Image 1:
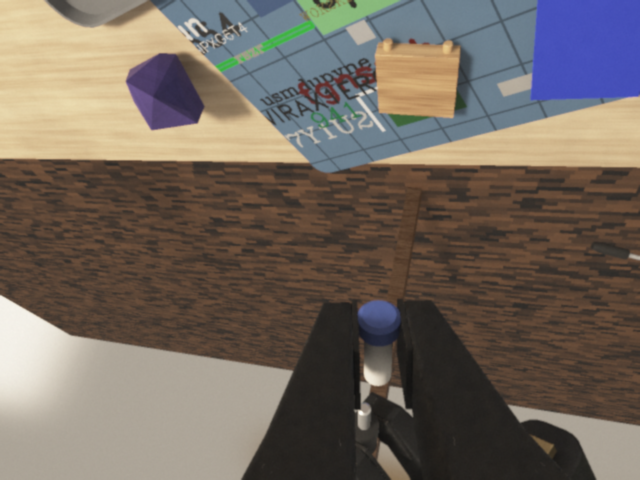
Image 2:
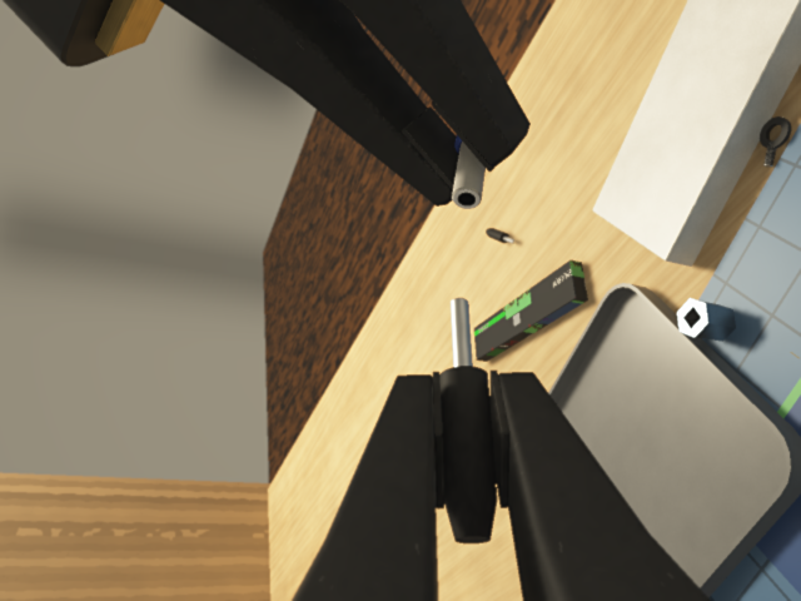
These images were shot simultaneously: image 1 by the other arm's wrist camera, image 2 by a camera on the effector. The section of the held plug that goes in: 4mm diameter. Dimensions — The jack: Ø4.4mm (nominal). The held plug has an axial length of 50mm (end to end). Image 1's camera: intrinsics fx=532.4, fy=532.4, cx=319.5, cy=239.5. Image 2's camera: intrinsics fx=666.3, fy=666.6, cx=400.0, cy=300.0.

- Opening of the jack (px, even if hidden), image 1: (377, 374)
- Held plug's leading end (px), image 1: (364, 408)
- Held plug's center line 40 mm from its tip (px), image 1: (363, 440)
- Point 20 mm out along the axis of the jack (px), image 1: (376, 412)
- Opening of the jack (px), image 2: (466, 199)
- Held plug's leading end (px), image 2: (459, 300)
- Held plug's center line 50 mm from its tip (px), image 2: (472, 539)
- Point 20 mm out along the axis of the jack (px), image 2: (457, 261)
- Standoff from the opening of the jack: 26 mm
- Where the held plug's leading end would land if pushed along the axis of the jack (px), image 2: (471, 216)
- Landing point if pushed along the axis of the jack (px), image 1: (364, 359)

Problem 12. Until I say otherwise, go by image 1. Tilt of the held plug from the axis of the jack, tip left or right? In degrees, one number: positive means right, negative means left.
1

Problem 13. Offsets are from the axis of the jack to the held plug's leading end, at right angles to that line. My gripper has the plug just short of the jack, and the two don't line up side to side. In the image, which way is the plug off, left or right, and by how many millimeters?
Left, 4 mm

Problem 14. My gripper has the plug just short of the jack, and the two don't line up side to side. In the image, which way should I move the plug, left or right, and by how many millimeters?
Right, 4 mm

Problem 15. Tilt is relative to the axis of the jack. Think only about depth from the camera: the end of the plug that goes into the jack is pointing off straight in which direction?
Toward the camera

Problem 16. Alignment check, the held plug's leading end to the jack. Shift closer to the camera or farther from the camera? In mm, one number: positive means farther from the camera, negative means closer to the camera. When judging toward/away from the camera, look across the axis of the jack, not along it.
-4

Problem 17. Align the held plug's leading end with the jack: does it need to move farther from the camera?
No
